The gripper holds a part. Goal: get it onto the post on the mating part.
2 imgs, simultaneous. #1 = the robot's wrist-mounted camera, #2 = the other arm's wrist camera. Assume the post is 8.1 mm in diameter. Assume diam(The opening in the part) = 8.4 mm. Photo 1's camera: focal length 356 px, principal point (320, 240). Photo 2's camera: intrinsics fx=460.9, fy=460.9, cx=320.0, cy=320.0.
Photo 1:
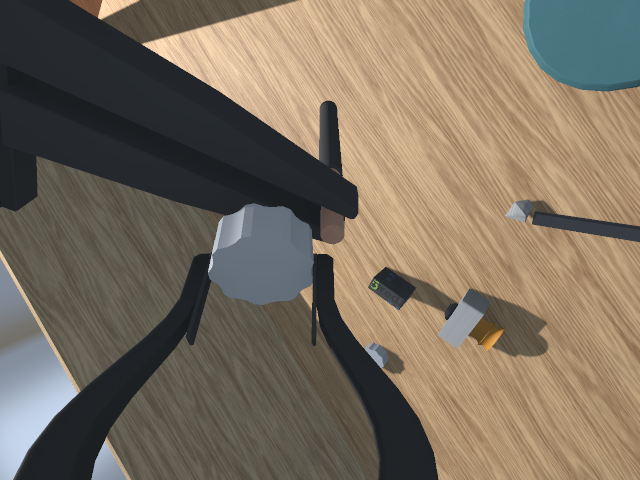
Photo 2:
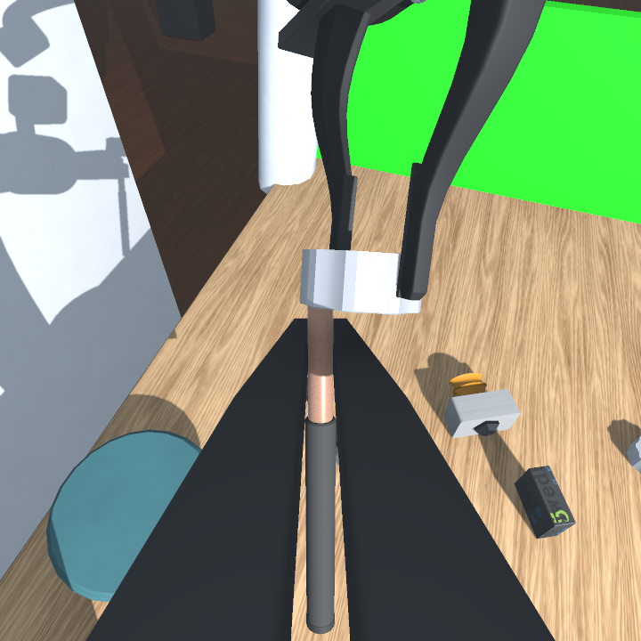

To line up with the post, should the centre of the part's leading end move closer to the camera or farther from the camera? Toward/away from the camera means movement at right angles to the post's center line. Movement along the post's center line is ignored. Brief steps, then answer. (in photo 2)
Photo 2: leading end at (359, 307), post at (320, 300)
Photo 1: leading end at (264, 240), post at (332, 234)
Let g be the gap along the axis, d the offset away from photo 2's camera, and s the offset to the right in photo 2
s ≈ 11.3 mm
In photo 2 it looks -1.7 mm out along the axis: 0.98 g + 0.18 d - 0.01 s = -1.7
In photo 1 it looks -22.6 mm across the axis (right is positive): 0.86 d - 0.51 s = -22.6
Solving: g = 2.0 mm, d = -19.6 mm
Final answer: farther
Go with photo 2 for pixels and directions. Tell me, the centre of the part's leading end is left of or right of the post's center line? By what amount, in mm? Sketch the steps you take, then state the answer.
Leading end at (359, 307), post at (320, 300)
Gap along the axis ≈ 2.0 mm
Pushed straight on, it lands at (359, 314)
Its miss has a component of 38.7 px right
Scale that way ≈ 3.43 px/mm
Offset = 38.7 / 3.43 = 11.3 mm
Final answer: right, 11.3 mm
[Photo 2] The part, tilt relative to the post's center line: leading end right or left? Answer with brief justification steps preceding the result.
Leading end at (359, 307)
10 mm back along its center line: (362, 269)
If it were straight, that would be at (360, 270)
The difference has a component of 2.2 px right
At about 3.77 px/mm, that's 2.2 / 3.77 = 0.6 mm
Its rear end leans asin(0.6 / 10) = 3° that way, so its leading end points left
Final answer: left
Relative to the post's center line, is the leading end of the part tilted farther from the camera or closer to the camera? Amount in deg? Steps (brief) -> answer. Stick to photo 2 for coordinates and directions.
If it were straight, the part would be seen about 79° from end-on
It's seen about 85° from end-on
Its rear end leans 85 - 79 = 6° farther from the camera, so its leading end points closer to the camera
Final answer: closer, 6 deg
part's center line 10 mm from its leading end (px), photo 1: (263, 263)
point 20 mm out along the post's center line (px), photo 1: (334, 277)
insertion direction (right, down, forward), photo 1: [0.01, -0.63, 0.78]
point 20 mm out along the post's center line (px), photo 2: (320, 235)
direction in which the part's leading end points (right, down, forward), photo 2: [-0.06, 0.99, 0.12]
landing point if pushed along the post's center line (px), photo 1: (265, 236)
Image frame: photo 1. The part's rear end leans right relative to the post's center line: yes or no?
yes
